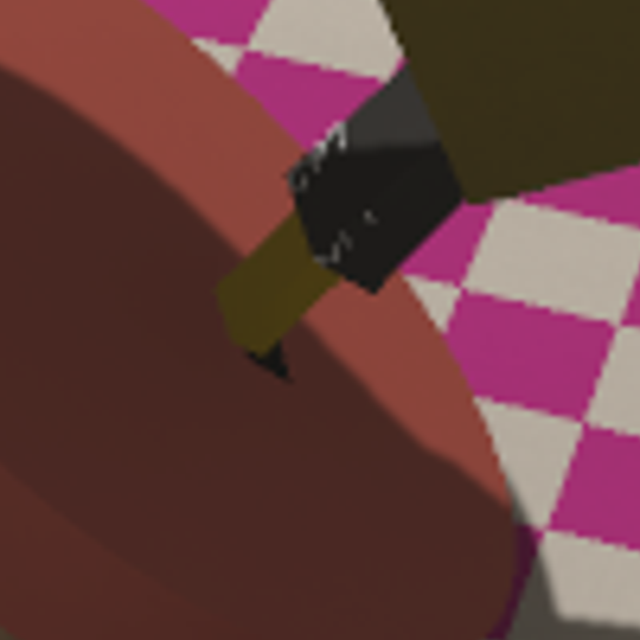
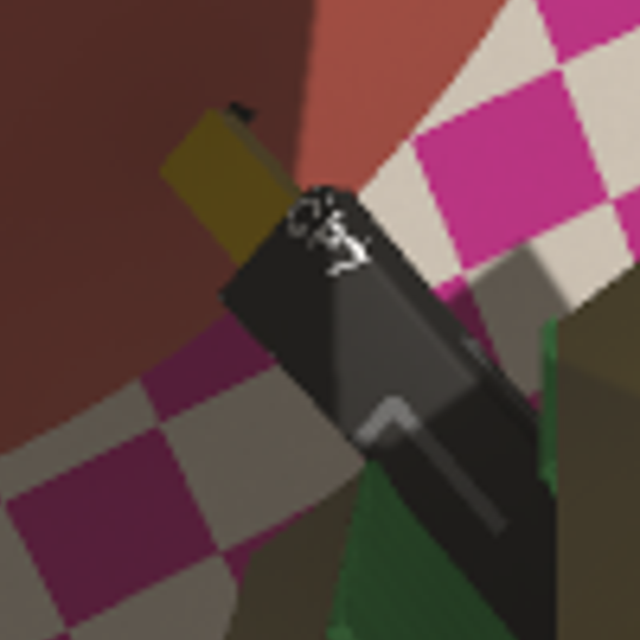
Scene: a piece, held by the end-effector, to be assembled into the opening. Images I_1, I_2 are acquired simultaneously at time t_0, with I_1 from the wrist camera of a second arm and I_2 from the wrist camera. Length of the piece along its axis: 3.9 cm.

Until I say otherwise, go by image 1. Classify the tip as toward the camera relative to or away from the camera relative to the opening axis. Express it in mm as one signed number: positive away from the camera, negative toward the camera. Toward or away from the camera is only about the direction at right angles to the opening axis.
-1
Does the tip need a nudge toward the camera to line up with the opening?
No
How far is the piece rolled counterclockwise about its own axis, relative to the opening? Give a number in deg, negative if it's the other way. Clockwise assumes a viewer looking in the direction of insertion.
6
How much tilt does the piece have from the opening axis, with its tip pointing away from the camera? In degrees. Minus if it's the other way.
0
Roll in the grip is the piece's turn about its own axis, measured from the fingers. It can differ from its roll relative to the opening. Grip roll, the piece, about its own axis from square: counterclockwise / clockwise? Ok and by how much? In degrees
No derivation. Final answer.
Counterclockwise, 9 deg
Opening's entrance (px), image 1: (262, 340)
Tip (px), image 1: (236, 322)
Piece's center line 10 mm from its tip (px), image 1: (362, 201)
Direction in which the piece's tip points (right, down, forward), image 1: [-0.67, 0.67, 0.31]
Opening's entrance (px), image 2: (211, 144)
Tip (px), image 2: (195, 140)
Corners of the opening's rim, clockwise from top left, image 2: (231, 104), (254, 114), (190, 183), (166, 174)
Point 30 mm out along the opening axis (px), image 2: (600, 591)
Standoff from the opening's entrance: 0 mm
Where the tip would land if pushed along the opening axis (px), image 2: (193, 138)
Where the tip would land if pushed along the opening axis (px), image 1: (234, 324)
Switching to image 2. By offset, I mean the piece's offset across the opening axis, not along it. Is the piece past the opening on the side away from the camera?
No
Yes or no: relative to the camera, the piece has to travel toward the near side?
No
